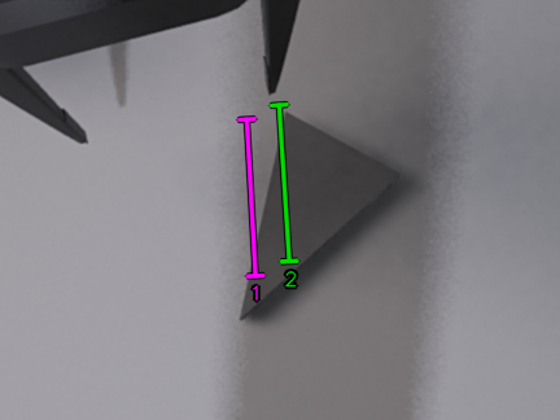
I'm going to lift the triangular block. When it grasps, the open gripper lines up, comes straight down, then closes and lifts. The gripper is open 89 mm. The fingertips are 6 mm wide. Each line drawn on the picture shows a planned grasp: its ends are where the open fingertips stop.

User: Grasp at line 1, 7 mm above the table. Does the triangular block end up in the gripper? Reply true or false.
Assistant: false
